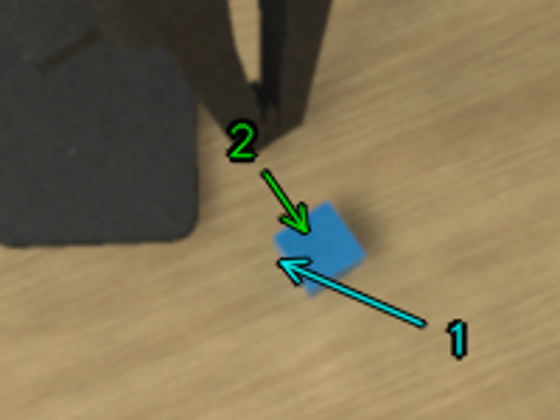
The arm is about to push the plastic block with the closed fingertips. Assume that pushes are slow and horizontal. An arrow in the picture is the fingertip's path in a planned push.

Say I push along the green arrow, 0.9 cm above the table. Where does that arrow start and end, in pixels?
From (265, 173) to (305, 230)

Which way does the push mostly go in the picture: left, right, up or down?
down

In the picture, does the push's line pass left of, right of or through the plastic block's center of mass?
Through it

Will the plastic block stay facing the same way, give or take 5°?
Yes.
